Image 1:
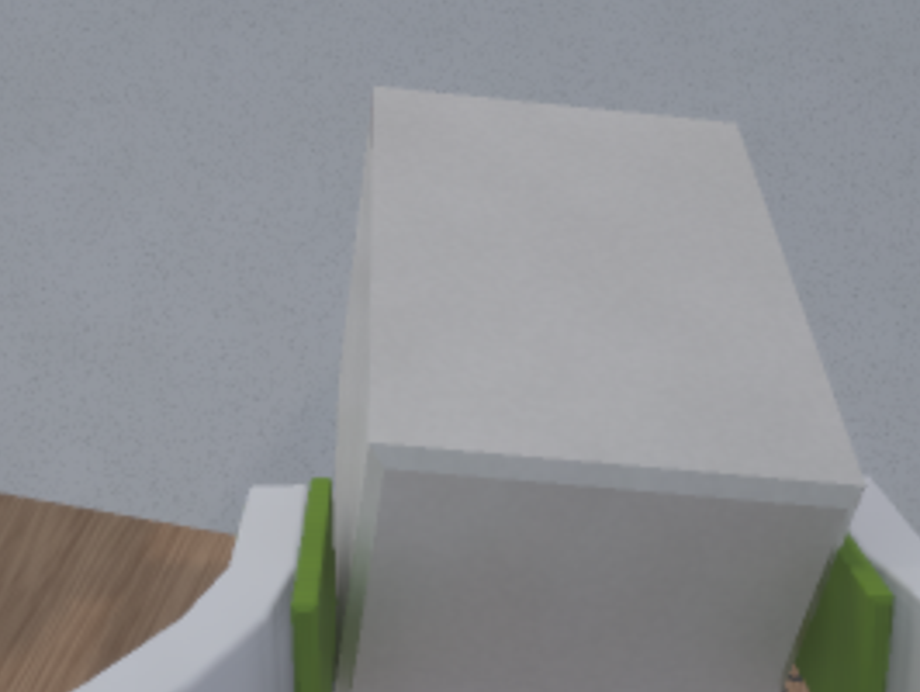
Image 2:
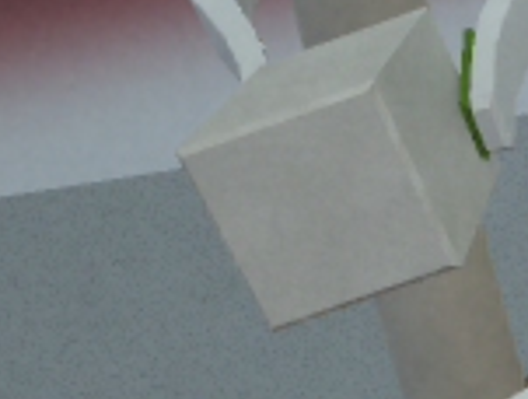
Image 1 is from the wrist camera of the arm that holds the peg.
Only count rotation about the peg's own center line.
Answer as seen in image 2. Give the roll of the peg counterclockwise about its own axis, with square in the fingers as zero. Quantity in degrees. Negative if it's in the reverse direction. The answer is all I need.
8
